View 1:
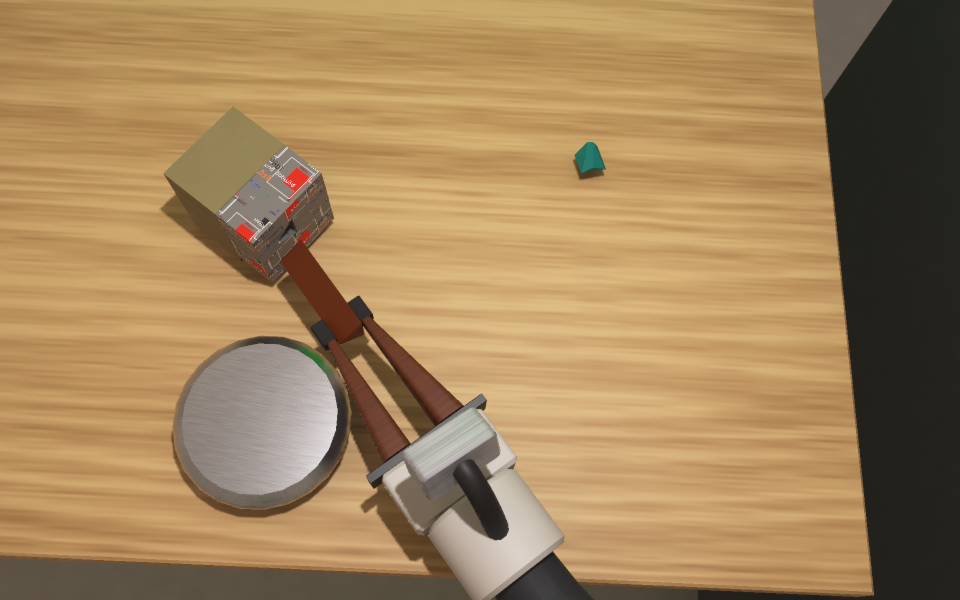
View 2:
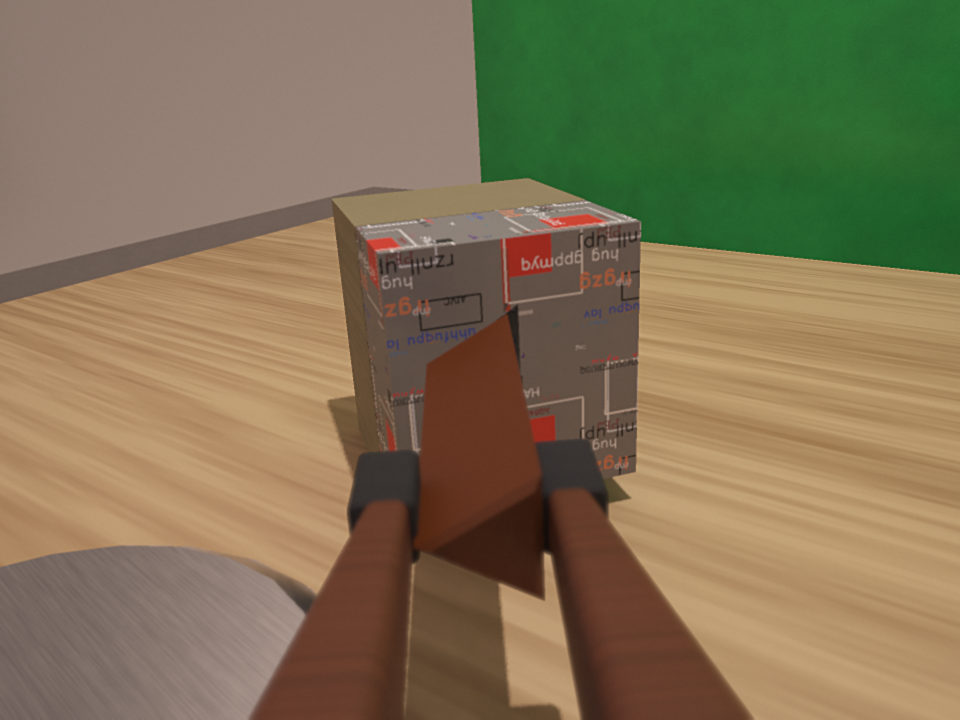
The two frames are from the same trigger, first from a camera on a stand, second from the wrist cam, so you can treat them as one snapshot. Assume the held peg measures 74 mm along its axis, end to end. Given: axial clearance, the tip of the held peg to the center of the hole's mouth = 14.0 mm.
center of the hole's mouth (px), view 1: (288, 232)
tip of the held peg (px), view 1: (294, 250)
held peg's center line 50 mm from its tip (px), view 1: (336, 307)
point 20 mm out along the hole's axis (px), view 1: (310, 249)
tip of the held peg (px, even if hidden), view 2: (481, 358)
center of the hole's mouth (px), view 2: (495, 350)
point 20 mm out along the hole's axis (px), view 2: (523, 379)
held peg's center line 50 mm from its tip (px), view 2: (492, 466)
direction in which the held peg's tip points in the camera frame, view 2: [-0.04, -0.37, 0.93]
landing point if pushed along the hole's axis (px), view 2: (464, 339)
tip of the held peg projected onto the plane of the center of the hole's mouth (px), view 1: (279, 237)
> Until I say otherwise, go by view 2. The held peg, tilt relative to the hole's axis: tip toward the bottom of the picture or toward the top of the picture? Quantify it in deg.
up, 1°
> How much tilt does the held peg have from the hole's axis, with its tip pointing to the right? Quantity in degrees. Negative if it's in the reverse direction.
15
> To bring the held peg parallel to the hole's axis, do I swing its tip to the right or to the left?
left
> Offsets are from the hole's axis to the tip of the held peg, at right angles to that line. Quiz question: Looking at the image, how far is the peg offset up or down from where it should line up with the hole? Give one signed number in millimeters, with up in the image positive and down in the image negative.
+4 mm
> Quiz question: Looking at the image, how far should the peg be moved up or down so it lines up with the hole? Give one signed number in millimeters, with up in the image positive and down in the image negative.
-4 mm
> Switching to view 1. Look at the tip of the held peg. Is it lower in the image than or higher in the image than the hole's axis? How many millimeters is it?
lower, 7 mm
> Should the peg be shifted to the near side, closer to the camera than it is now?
No
